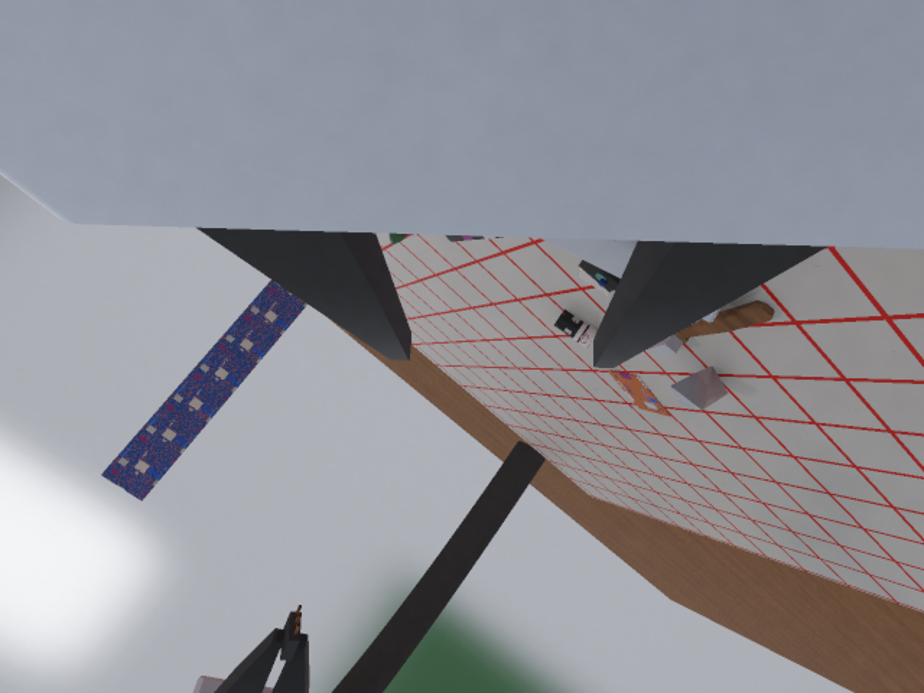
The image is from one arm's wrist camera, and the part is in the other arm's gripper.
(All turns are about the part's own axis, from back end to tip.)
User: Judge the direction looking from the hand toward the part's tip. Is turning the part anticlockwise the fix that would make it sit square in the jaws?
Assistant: Yes
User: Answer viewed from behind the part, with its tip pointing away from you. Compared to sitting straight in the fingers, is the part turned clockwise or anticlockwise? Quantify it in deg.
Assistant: Clockwise, 9°
